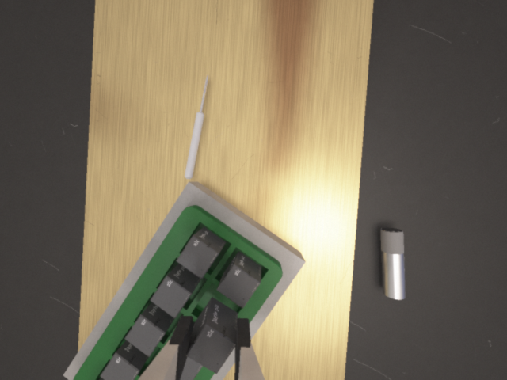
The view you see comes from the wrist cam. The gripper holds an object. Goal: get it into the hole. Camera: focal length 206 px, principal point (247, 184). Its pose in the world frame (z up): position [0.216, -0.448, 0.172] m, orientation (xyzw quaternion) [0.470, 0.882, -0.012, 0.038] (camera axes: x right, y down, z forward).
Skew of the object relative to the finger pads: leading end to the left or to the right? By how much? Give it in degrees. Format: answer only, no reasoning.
0°
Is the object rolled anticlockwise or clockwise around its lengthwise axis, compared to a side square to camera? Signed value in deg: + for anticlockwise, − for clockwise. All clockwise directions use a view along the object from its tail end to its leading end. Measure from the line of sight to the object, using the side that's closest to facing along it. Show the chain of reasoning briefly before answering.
Across its leading end, its midline runs from (204, 309) to (228, 324)
Square to the camera, that would run from (202, 315) to (230, 318)
So it's rolled about 25° clockwise
Final answer: -25
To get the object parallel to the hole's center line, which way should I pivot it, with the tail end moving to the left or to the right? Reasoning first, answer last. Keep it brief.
Leading end at (216, 316)
20 mm back along its center line: (212, 341)
If it were straight, that would be at (208, 340)
The difference has a component of 4.5 px to the right
At about 1.84 px/mm, that's 4.5 / 1.84 = 2.4 mm
Its tail end leans asin(2.4 / 20) = 7° that way, so its leading end points to the left
Final answer: Left
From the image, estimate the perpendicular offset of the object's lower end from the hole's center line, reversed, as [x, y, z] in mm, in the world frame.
[3.7, -0.4, 0.0]
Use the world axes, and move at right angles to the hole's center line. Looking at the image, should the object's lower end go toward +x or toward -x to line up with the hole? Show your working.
Move to the right ≈ -1.3 mm, along [-0.25, 0.97, 0.00]
Move further from the camera ≈ 3.5 mm, along [0.97, 0.25, 0.00]
x: -1.3 × -0.25 + 3.5 × 0.97 = 3.7 mm
Final answer: +x
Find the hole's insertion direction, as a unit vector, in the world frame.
[0.00, 0.00, -1.00]
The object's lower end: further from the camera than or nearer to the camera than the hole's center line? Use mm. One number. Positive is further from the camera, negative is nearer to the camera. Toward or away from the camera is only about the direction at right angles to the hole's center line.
-3.5
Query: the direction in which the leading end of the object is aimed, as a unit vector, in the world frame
[0.05, -0.12, -0.99]
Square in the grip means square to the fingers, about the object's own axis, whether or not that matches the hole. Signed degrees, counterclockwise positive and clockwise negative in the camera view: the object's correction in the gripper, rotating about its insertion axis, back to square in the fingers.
29°
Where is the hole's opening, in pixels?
(217, 309)
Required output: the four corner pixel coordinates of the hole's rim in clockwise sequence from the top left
(211, 282), (243, 305), (222, 336), (190, 313)
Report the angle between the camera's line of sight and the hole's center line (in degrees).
34
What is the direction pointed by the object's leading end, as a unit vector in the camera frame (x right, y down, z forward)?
[-0.04, -0.04, 1.00]
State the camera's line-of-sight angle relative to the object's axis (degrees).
35
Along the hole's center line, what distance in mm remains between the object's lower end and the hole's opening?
11.9 mm
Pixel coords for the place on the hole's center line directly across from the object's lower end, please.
(212, 321)
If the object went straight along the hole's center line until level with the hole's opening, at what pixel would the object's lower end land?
(220, 305)
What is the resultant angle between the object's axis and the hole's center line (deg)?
7
